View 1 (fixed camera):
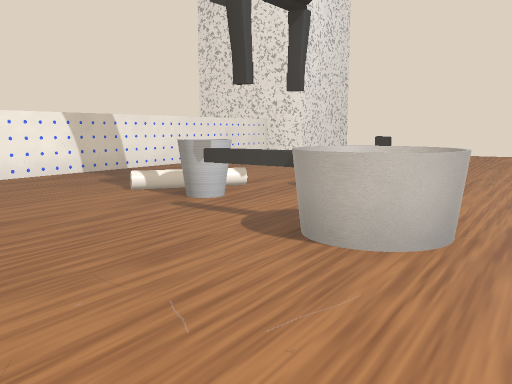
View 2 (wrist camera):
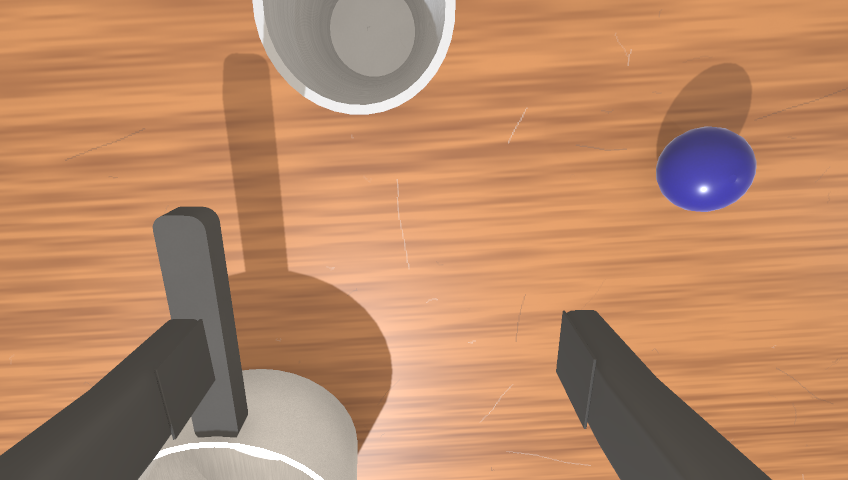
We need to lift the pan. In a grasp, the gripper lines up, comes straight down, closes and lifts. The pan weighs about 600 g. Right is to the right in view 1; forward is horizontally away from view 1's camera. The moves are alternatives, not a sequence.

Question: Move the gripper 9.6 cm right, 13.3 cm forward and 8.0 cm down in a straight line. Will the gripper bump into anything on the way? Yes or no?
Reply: No

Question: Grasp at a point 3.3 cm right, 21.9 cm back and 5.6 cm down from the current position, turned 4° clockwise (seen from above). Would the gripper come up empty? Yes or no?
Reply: Yes

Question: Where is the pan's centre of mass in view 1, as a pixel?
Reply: (367, 199)

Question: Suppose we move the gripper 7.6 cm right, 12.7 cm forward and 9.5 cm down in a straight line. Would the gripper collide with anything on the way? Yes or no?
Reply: No

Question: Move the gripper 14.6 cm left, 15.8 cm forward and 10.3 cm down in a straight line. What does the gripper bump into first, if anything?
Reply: The cup

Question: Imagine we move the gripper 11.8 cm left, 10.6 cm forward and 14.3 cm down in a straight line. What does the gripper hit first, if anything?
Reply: The cup

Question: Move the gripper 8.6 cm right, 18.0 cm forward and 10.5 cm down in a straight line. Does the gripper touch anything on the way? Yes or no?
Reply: Yes
